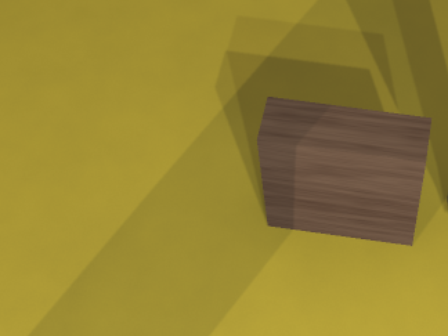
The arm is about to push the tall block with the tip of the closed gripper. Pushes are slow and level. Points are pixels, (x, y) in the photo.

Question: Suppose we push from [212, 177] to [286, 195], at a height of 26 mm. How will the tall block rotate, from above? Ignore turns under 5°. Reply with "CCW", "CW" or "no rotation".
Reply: CCW
